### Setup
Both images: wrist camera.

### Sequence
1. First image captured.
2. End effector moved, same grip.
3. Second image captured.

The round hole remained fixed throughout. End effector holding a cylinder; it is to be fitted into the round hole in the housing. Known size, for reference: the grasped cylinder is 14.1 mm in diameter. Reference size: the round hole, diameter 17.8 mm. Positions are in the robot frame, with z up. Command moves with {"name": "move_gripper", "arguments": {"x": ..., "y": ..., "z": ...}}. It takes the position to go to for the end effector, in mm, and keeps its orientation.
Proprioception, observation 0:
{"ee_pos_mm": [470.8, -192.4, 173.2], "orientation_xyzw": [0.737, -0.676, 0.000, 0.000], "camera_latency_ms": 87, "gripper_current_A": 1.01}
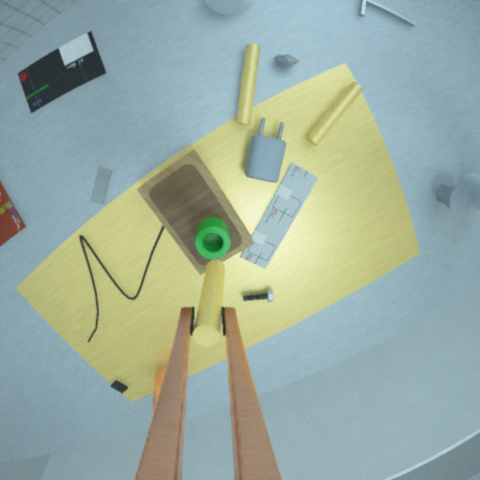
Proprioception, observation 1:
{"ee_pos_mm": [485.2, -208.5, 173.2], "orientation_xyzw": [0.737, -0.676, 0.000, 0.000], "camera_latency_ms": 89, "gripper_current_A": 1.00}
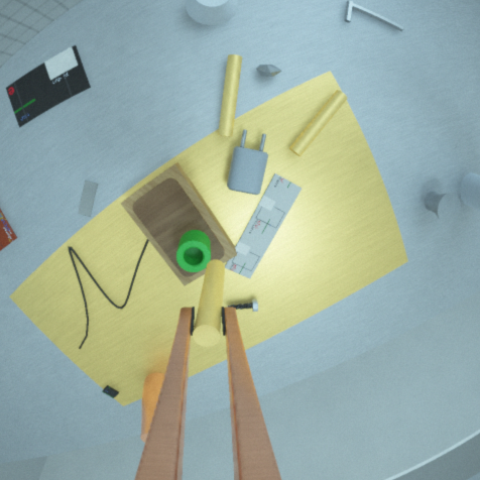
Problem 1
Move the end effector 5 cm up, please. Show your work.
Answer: Now at [485.2, -208.5, 173.2]
Move by [0.0, 0.0, 50.0]
x: 485.2 + 0.0 = 485.2
y: -208.5 + 0.0 = -208.5
z: 173.2 + 50.0 = 223.2
Answer: {"name": "move_gripper", "arguments": {"x": 485.2, "y": -208.5, "z": 223.2}}
